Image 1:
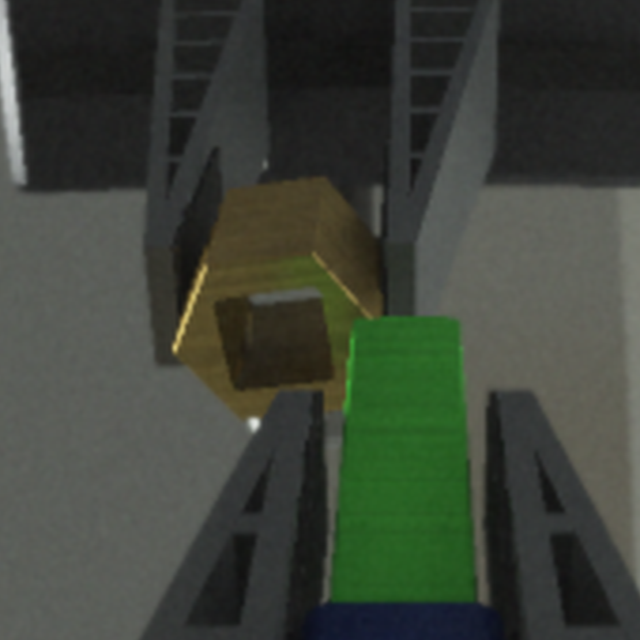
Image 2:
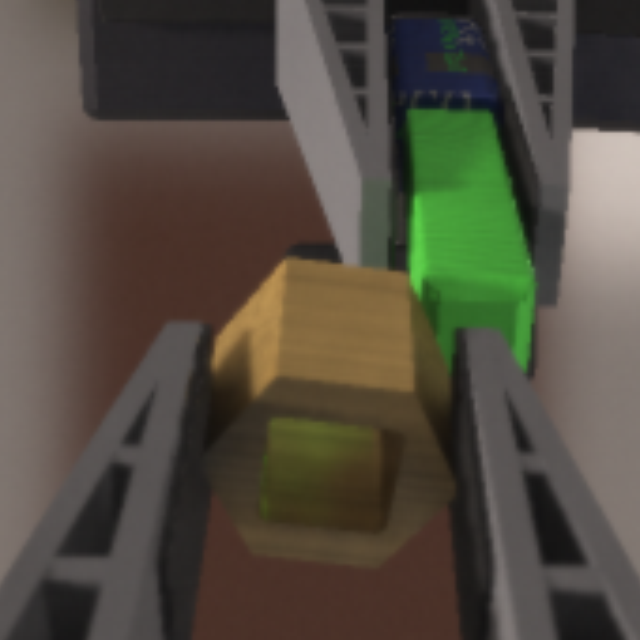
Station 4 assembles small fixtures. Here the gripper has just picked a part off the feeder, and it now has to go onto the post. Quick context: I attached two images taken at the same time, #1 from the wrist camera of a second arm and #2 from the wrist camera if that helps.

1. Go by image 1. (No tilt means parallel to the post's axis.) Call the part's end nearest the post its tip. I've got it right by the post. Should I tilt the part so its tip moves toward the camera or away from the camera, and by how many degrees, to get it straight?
Tip toward the camera, 3.2°
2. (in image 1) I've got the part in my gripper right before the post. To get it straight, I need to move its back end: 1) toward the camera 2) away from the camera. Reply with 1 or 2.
2
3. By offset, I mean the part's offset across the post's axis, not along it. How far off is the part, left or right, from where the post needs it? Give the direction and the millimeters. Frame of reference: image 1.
16.0 mm left
